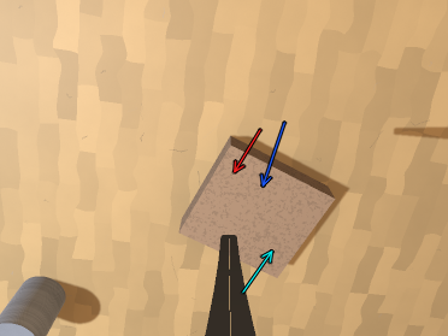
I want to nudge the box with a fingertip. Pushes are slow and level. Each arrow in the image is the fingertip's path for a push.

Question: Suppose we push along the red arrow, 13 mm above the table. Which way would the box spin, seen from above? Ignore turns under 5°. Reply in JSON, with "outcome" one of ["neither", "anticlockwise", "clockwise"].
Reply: {"outcome": "anticlockwise"}
